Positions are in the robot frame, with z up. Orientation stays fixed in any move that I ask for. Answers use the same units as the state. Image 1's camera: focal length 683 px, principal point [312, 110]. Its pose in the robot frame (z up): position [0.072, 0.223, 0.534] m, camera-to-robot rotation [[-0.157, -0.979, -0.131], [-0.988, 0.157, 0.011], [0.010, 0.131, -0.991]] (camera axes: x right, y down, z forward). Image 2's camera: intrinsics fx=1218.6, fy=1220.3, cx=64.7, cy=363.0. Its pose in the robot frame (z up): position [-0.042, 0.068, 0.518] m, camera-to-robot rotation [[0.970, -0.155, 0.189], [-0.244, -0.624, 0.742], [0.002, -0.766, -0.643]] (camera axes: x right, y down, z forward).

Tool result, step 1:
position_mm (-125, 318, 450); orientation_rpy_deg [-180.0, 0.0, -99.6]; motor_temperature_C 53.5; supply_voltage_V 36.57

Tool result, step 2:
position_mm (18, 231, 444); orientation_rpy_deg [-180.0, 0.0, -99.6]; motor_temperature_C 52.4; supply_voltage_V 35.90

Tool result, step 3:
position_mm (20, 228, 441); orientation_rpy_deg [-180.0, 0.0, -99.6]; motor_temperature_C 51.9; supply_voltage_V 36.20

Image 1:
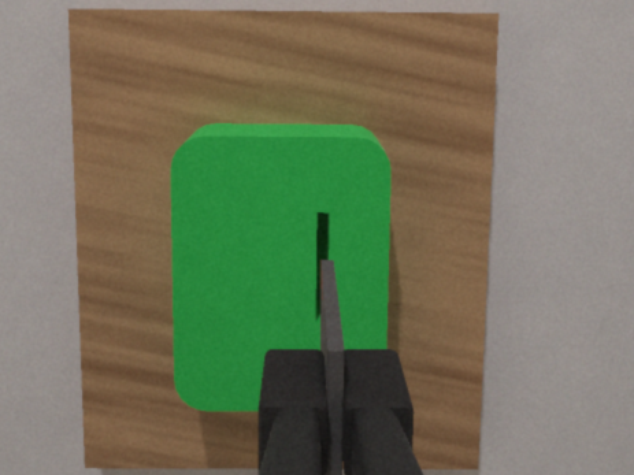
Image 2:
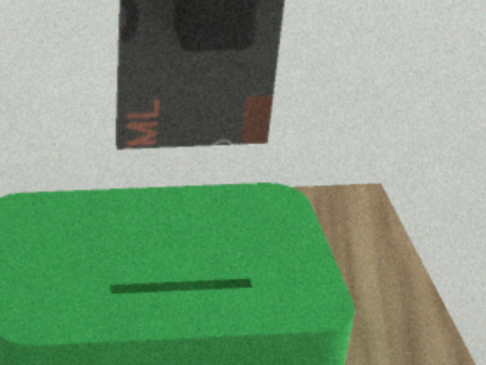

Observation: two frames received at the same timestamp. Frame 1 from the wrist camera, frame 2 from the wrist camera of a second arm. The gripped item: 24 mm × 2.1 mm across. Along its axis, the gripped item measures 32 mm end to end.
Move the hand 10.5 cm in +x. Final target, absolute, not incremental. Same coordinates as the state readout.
(125, 228, 441)
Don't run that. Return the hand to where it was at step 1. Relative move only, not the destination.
(-145, 90, 9)
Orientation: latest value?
[-180.0, 0.0, -99.6]
